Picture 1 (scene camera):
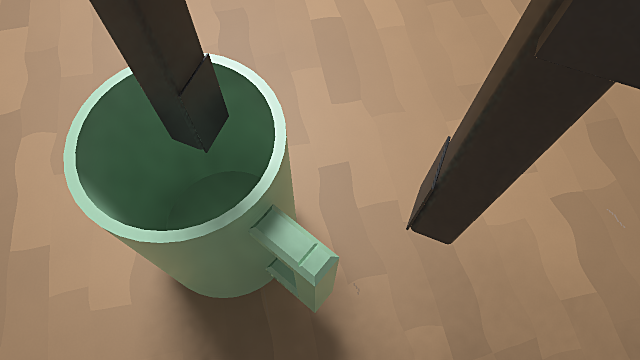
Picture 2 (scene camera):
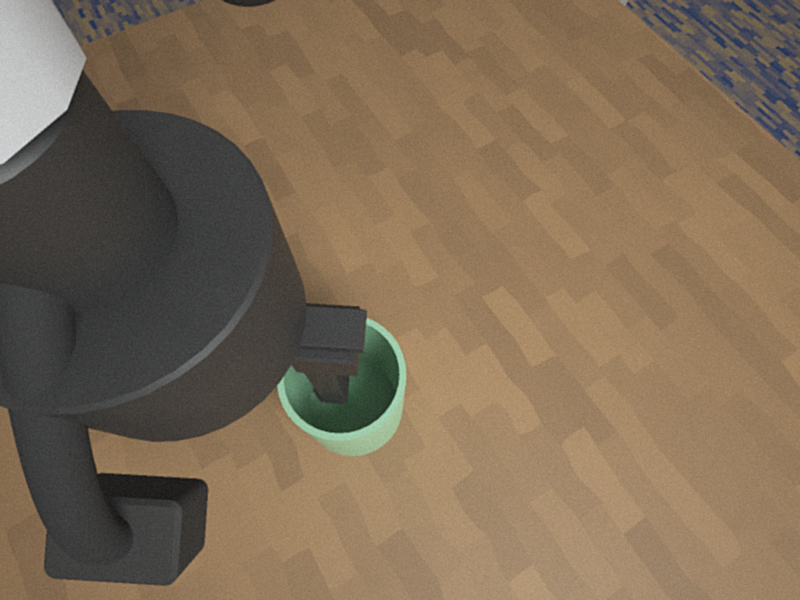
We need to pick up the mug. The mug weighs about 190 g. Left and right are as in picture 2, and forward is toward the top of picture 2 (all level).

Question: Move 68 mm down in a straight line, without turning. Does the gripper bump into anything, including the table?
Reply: No.
